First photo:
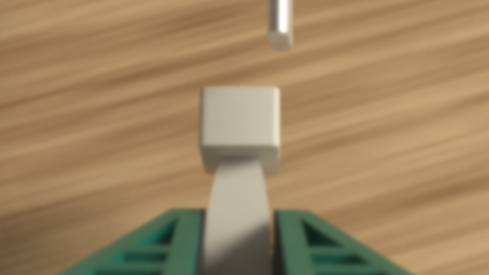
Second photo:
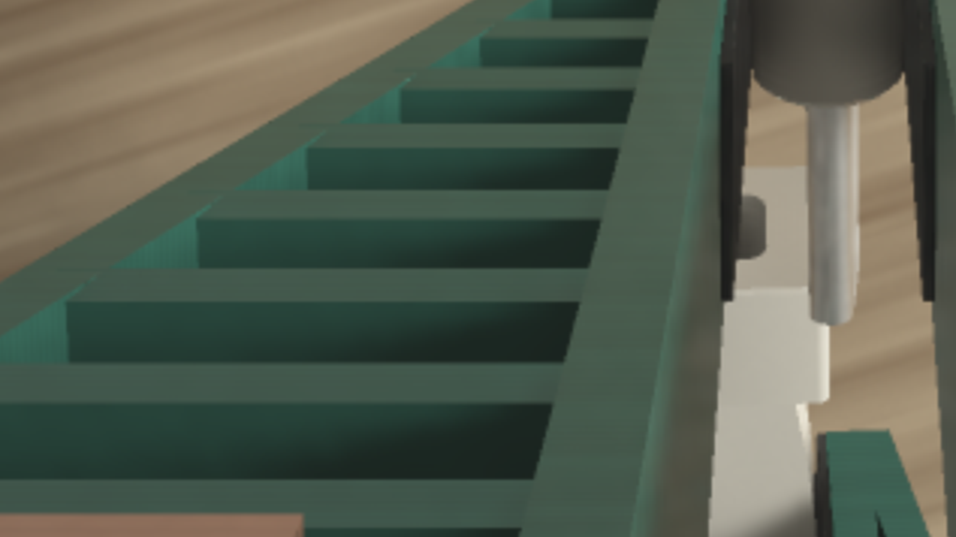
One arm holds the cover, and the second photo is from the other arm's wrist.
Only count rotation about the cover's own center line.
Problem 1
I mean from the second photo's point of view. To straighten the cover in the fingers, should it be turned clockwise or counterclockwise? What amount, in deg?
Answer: counterclockwise, 2°
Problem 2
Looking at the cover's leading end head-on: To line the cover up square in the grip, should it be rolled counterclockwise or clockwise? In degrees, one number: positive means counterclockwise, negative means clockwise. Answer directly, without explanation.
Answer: 2
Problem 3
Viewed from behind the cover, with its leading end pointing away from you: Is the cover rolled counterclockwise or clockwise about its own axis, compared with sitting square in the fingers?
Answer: counterclockwise
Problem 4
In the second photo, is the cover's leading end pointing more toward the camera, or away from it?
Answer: toward
